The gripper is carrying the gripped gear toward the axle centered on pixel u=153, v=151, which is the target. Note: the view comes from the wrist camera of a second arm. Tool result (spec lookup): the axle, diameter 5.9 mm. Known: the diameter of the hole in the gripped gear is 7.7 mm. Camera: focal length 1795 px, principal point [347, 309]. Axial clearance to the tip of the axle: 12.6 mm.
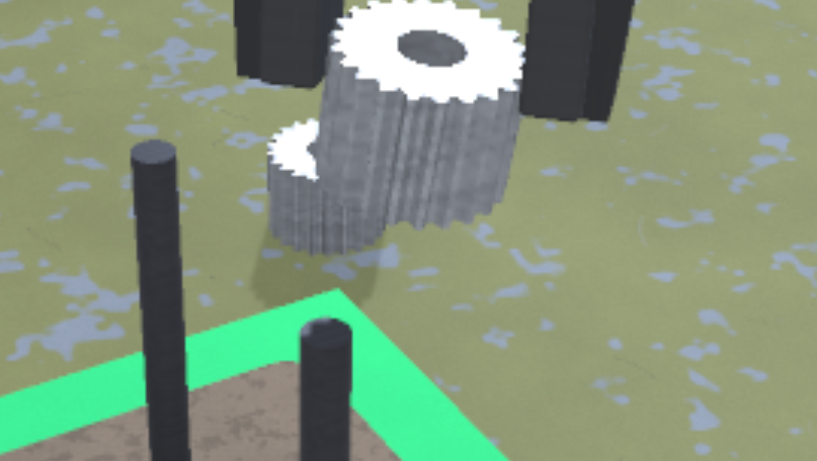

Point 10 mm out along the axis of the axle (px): [149, 82]
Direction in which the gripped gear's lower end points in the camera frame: [-0.12, 0.78, 0.62]

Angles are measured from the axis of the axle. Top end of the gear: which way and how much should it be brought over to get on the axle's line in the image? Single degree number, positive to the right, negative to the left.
-6°

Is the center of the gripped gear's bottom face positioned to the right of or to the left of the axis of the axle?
Right

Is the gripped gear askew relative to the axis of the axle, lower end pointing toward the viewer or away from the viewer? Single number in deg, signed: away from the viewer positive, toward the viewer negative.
3
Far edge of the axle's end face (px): [154, 139]
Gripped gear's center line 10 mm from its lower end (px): [423, 96]
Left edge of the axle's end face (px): [130, 151]
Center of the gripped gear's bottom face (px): [409, 172]

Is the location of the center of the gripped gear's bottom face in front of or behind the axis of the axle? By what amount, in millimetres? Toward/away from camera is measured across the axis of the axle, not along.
In front, 26.1 mm

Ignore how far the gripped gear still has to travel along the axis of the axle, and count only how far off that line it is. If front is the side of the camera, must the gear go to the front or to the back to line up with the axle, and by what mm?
To the back, 26.1 mm.
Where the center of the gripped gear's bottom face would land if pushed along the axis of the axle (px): [406, 264]
